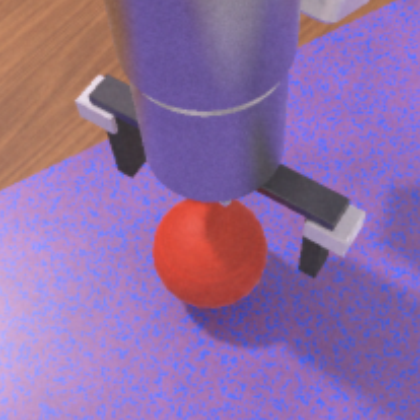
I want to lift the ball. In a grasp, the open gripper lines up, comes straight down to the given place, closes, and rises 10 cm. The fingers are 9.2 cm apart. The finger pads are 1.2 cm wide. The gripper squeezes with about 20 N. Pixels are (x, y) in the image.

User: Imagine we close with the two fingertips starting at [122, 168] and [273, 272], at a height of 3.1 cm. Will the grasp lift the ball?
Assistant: Yes.
